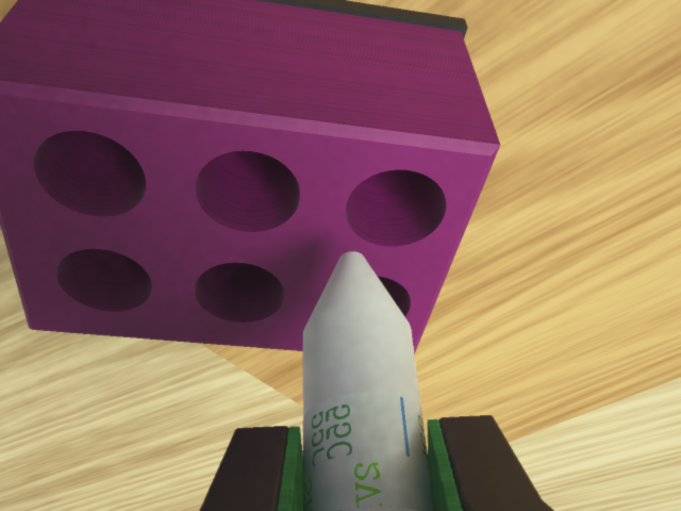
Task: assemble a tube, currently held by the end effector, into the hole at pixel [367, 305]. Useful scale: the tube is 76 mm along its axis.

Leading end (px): [351, 259]
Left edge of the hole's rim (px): [324, 308]
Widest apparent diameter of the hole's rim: 87 px
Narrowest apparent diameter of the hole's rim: 56 px
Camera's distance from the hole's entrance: 17.5 cm
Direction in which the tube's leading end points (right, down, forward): [-0.04, -0.78, 0.63]
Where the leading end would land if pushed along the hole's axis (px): [349, 212]
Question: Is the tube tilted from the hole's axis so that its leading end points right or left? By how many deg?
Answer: Left, 1°
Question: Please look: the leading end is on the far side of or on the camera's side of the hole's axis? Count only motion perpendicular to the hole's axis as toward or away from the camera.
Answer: Camera's side
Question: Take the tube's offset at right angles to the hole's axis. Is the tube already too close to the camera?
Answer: Yes
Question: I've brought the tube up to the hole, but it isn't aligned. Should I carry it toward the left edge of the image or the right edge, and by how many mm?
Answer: The right edge, 3.0 mm
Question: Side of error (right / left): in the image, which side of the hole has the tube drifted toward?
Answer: Left
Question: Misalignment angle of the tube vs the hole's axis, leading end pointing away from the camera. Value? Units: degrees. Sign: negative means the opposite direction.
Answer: -6
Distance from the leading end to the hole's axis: 33.9 mm
